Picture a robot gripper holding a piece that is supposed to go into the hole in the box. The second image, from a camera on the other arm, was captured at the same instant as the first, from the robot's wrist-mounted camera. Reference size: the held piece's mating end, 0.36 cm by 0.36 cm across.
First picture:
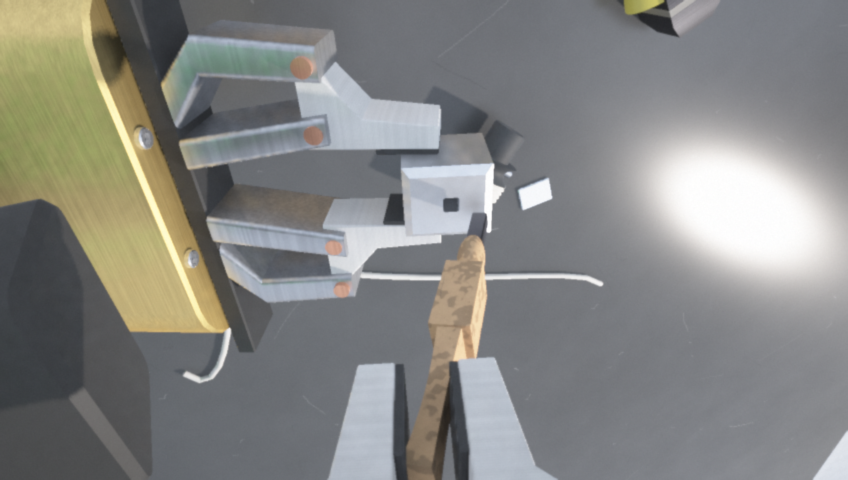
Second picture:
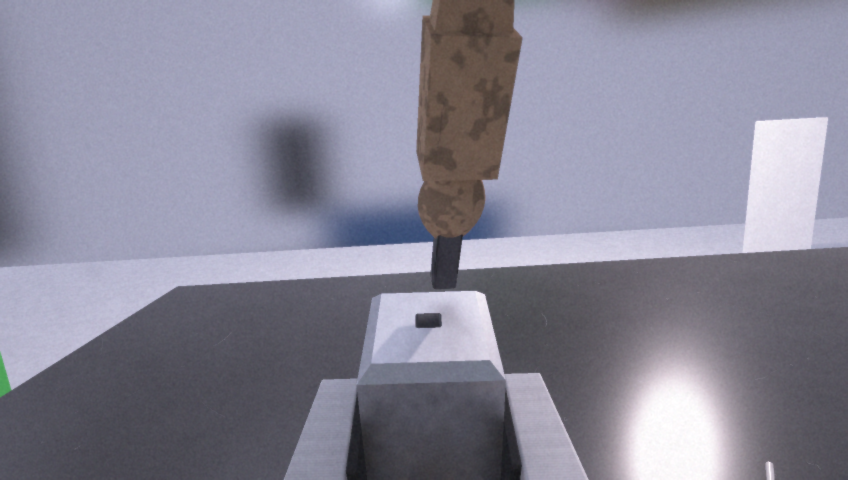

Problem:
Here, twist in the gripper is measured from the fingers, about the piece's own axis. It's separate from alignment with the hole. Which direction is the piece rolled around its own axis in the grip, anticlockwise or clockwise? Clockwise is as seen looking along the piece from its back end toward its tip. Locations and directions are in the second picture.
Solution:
anticlockwise

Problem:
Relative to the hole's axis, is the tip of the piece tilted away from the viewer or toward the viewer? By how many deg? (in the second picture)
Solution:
15 deg away

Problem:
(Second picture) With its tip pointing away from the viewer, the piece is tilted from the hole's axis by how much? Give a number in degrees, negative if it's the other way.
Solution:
+15

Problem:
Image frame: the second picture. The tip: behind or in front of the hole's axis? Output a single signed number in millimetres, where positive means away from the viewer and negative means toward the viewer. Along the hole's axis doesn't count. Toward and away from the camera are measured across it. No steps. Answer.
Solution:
+6.6

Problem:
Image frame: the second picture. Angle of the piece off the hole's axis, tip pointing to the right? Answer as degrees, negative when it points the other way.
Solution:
-5

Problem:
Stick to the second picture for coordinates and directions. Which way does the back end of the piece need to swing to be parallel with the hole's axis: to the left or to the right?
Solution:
left

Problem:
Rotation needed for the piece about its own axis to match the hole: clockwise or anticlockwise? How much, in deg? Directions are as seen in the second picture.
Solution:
7 deg clockwise

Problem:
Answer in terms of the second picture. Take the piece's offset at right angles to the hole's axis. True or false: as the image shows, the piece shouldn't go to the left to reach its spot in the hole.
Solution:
False

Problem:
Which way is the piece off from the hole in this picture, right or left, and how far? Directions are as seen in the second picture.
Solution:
Right, 2.3 mm
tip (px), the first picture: (480, 218)
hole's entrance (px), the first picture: (451, 205)
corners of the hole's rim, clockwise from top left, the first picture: (442, 198), (459, 197), (459, 211), (443, 212)
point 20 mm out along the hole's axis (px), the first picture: (459, 254)
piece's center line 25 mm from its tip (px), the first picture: (463, 293)
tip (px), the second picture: (443, 281)
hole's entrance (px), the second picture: (428, 320)
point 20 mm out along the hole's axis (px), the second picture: (424, 188)
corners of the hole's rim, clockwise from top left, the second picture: (415, 313), (441, 312), (442, 327), (415, 328)
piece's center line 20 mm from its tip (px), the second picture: (455, 169)
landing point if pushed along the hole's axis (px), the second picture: (443, 296)
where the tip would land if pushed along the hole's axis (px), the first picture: (478, 212)

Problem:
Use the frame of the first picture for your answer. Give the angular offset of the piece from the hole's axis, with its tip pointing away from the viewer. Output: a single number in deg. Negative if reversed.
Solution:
-2
